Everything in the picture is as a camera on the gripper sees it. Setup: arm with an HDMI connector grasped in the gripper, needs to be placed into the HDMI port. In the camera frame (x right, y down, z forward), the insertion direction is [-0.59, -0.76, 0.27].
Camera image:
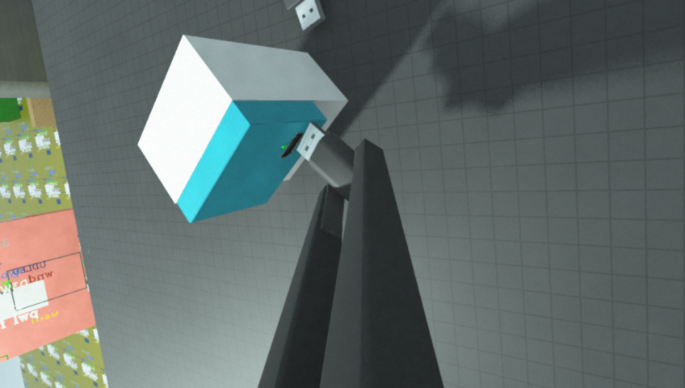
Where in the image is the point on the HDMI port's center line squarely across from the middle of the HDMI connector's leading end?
(296, 149)
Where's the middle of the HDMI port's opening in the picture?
(292, 145)
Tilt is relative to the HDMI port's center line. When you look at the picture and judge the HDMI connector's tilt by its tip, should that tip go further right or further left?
The tip should go further right.
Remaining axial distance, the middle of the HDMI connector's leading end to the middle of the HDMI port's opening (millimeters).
2.5 mm
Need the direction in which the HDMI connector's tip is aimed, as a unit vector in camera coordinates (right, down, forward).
[-0.69, -0.64, 0.33]
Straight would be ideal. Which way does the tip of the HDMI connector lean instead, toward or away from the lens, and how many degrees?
Away from the lens, 4°
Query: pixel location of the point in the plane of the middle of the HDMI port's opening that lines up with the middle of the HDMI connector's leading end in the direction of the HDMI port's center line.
(303, 131)
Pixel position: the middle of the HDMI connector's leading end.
(306, 135)
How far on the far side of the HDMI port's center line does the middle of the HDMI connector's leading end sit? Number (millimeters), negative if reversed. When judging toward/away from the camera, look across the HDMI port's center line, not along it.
-4.4
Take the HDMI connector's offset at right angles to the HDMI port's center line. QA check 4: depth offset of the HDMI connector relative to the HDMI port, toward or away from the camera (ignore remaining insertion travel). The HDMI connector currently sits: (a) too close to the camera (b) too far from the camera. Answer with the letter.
a
